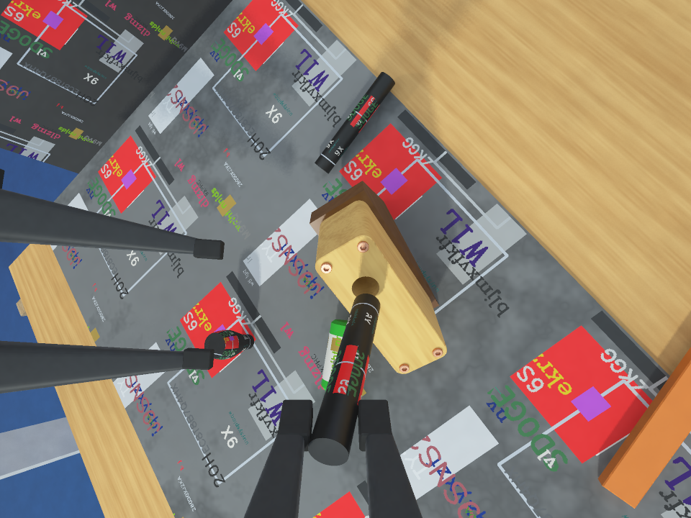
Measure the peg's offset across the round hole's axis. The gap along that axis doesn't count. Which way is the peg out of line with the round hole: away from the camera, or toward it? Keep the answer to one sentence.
It is out of line away from the camera.

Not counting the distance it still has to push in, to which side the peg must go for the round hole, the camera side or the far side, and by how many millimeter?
To the camera side, 3 mm.

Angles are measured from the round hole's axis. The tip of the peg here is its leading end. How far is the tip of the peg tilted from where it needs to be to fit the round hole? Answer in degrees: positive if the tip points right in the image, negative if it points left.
+12°

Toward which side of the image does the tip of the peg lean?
Right

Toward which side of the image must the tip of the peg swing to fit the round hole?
Left
